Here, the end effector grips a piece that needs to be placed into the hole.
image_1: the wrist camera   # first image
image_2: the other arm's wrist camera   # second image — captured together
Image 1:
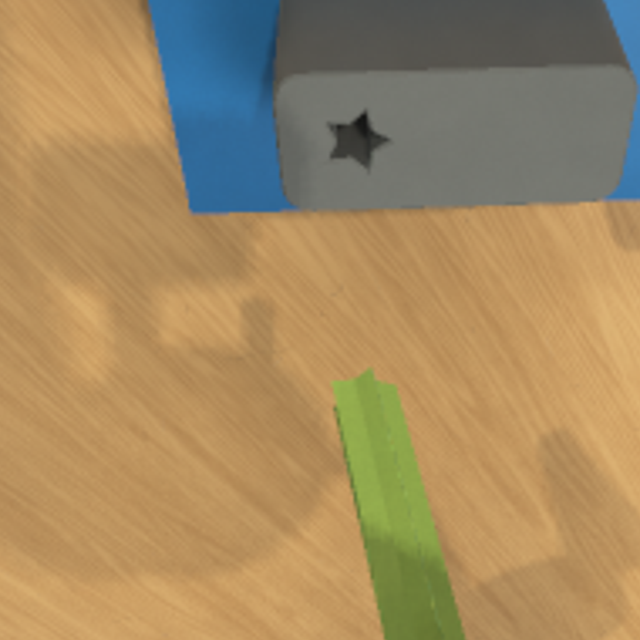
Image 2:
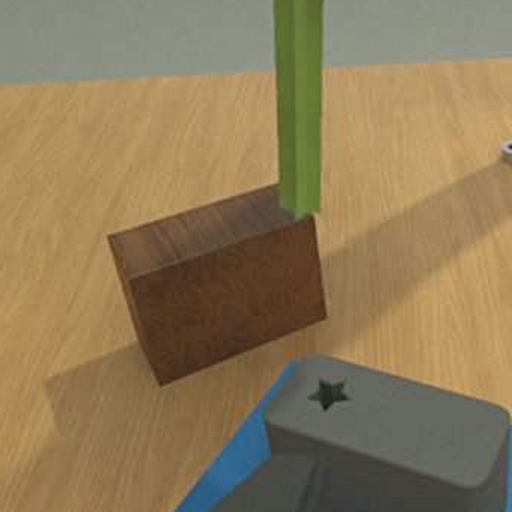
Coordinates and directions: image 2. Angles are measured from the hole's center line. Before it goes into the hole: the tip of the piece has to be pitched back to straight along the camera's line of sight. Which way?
Toward the lens
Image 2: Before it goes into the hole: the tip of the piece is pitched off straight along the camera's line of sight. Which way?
Away from the lens
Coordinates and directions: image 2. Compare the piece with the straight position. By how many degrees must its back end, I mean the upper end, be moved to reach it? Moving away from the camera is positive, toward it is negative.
+9°
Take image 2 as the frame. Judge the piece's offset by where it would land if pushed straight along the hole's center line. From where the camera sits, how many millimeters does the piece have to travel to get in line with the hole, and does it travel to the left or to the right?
0.7 mm, to the right
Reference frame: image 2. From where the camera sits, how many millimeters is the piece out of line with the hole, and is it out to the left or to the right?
0.7 mm, to the left
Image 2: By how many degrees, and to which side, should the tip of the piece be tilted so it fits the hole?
5° to the right
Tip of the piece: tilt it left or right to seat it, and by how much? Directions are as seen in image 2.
Right by 5°
